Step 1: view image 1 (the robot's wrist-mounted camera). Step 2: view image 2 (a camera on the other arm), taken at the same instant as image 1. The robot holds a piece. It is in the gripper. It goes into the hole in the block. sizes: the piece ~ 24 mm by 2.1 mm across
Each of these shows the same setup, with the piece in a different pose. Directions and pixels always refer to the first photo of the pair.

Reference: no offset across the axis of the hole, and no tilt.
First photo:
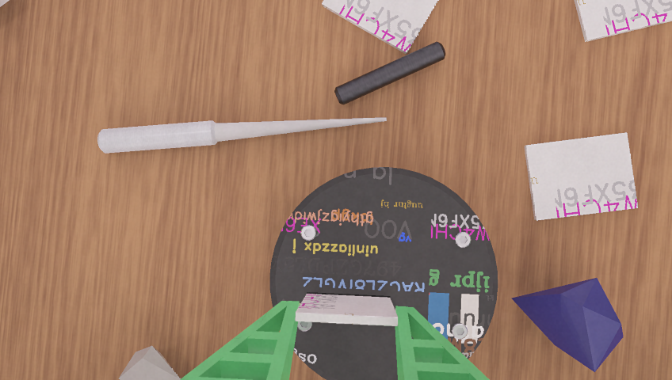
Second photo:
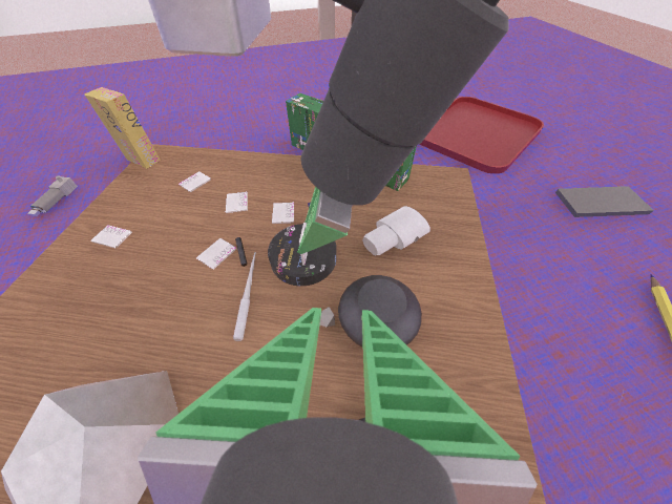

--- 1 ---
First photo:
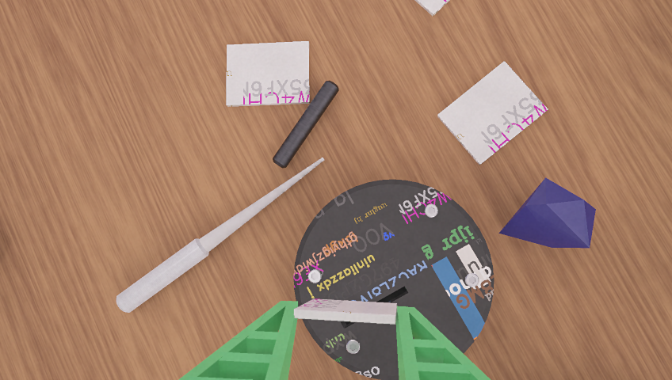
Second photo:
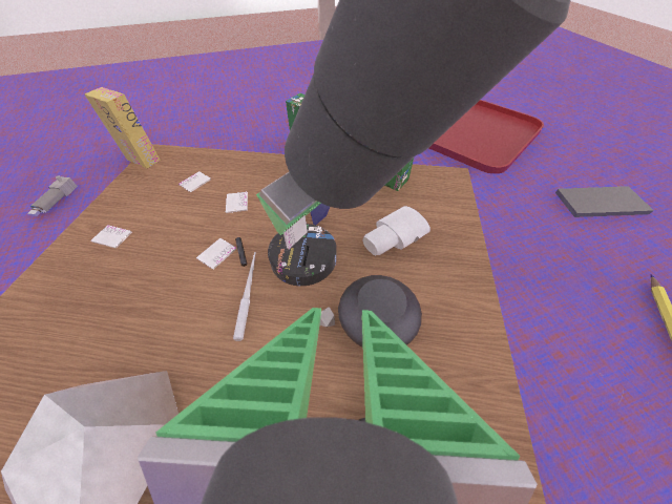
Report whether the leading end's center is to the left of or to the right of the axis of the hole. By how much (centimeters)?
0.51 cm left
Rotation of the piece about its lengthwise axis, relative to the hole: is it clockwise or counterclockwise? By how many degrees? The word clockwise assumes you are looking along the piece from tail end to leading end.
32° clockwise
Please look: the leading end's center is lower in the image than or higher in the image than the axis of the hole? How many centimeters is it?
0.27 cm higher
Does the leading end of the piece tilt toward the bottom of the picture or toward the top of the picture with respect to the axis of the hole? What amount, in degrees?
1° up
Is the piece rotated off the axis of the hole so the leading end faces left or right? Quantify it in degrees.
2° right
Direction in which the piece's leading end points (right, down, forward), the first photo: [0.11, 0.11, 0.99]
